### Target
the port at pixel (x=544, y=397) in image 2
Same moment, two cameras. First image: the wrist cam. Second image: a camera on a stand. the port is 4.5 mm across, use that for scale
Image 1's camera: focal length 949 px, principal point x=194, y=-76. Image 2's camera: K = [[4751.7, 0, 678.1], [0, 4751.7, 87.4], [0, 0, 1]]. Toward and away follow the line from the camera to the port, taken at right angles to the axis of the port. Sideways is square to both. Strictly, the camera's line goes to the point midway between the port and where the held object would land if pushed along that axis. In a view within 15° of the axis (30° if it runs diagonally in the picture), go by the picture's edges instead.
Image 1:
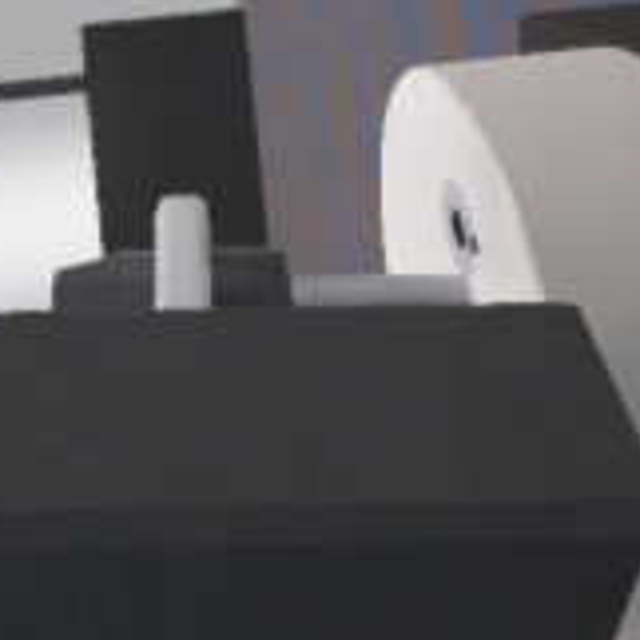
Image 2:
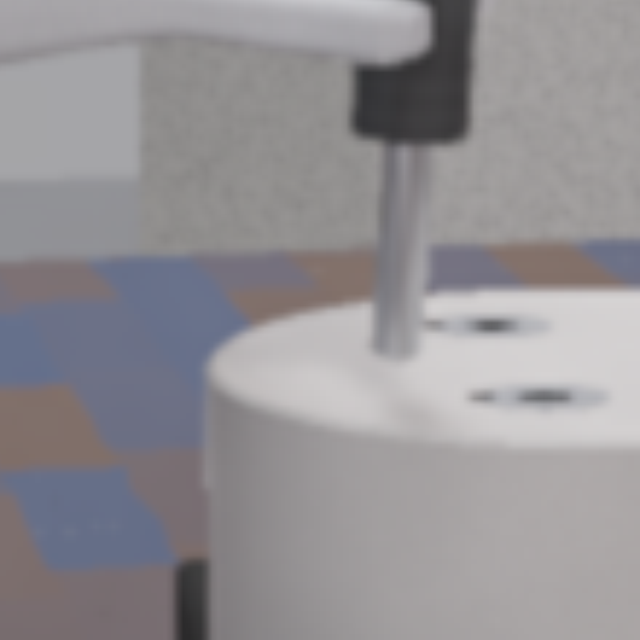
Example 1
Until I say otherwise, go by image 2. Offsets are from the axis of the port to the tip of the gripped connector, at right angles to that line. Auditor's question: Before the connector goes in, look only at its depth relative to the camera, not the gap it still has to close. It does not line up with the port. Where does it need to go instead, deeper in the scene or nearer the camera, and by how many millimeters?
Nearer the camera, 0.8 mm

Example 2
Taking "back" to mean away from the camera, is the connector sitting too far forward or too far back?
too far back

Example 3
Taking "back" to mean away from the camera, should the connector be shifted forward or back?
forward

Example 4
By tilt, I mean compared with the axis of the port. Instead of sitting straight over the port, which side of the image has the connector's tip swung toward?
Left

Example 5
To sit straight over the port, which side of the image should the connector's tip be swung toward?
Right

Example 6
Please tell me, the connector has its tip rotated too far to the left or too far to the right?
Too far to the left.

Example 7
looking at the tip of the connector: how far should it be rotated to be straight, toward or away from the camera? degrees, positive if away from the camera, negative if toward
-5°

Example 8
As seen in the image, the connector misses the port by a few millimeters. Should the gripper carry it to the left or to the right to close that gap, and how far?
To the right, 11.6 mm
